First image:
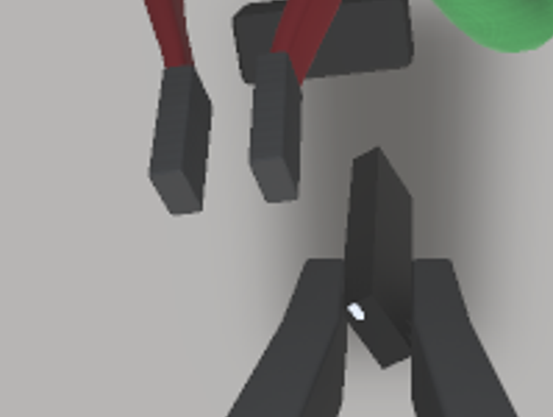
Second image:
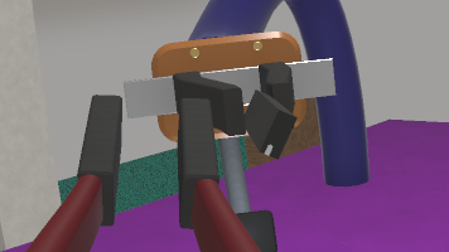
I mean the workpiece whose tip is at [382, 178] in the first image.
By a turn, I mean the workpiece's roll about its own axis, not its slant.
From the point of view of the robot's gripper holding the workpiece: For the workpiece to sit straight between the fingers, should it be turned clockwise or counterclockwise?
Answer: Clockwise
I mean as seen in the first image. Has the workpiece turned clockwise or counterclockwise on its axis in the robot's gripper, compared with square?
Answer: Counterclockwise
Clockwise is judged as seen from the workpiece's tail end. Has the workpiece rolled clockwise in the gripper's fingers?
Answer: No
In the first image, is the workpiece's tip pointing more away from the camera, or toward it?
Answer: Away
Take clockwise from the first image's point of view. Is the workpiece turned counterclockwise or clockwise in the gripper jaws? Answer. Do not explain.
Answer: Counterclockwise
